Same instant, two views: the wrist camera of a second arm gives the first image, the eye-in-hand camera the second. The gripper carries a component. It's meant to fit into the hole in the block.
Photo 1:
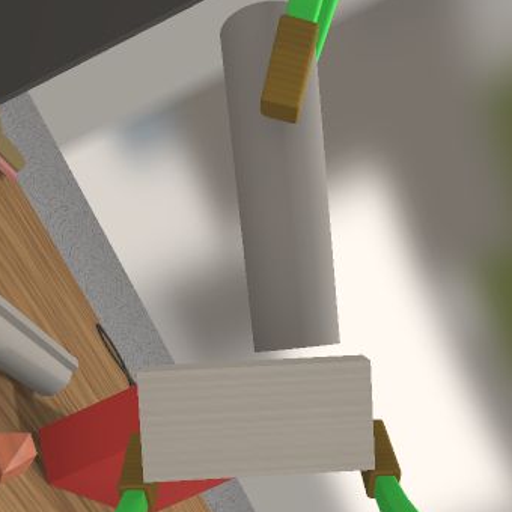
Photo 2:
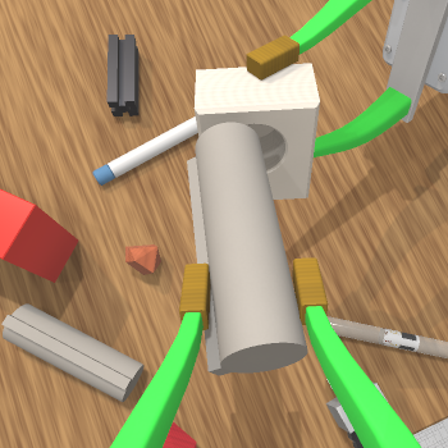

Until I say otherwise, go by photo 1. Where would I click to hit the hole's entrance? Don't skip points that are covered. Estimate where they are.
[273, 365]

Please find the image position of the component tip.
[297, 347]

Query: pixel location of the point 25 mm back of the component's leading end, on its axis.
[289, 264]

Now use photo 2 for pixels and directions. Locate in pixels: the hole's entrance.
[254, 151]

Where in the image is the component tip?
[227, 148]

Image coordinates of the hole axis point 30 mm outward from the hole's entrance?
[257, 204]

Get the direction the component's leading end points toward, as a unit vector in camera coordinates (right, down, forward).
[-0.14, -0.85, 0.51]

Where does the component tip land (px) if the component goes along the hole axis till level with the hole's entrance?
[227, 138]

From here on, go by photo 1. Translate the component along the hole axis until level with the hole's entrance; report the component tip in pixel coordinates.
[298, 366]

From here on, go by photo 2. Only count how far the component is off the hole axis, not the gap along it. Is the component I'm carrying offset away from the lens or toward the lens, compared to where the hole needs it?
It's offset toward the lens.

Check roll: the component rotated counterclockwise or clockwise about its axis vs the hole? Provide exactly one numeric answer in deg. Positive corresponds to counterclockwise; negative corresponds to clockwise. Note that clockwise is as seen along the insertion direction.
25

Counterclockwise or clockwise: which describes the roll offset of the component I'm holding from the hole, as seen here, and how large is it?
Counterclockwise, 25°.

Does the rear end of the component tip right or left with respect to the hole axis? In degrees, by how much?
6 degrees right

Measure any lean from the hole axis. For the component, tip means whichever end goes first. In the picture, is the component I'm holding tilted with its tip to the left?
Yes

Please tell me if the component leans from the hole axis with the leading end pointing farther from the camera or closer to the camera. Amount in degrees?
3 degrees closer

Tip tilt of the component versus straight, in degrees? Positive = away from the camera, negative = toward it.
-3°

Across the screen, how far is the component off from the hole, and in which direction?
10.9 mm to the left
